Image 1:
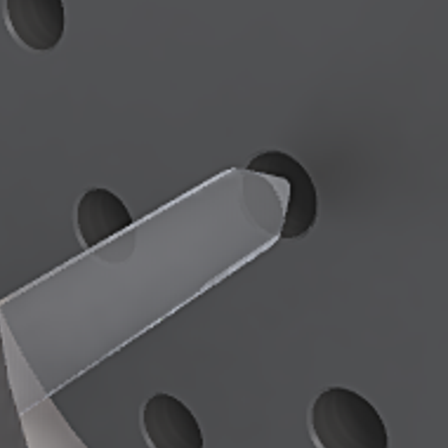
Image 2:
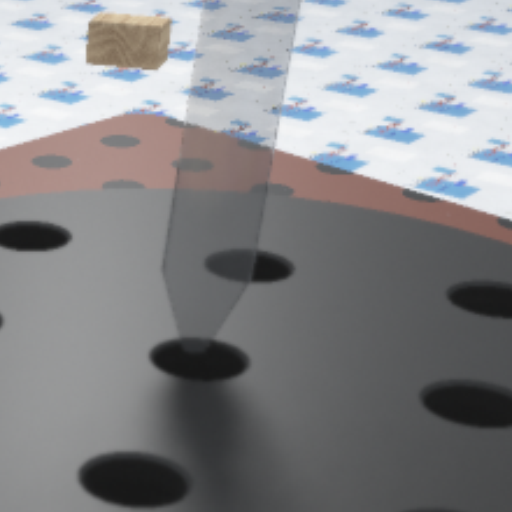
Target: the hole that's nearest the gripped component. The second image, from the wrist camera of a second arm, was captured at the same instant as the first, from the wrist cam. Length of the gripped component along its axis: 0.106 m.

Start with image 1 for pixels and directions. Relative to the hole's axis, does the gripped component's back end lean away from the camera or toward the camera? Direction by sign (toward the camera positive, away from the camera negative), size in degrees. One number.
10

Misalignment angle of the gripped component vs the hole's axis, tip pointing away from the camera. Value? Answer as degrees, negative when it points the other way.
10

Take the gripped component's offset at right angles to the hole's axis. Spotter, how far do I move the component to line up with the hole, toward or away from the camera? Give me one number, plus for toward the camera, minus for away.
-2.0 mm

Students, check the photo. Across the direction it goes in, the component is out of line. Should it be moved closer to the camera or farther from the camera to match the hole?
Farther

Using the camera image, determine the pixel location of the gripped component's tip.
(280, 188)

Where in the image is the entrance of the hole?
(275, 196)

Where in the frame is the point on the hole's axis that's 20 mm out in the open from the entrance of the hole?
(191, 240)

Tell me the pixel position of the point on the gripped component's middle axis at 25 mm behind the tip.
(197, 239)

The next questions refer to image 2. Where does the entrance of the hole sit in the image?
(199, 358)

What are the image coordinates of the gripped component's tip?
(193, 350)

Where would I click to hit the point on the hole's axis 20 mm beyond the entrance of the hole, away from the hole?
(215, 236)

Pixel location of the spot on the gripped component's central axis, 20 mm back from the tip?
(214, 222)

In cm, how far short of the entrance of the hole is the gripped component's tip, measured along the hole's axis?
0.05 cm

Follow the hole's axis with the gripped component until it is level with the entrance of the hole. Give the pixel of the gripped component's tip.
(193, 352)

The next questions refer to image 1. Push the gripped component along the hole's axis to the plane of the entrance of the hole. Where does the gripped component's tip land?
(282, 187)

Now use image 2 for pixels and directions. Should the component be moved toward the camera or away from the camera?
toward the camera

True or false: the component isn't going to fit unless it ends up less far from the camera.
True

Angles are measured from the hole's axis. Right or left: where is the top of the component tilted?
right

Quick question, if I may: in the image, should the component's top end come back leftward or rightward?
It should come back 2° leftward.
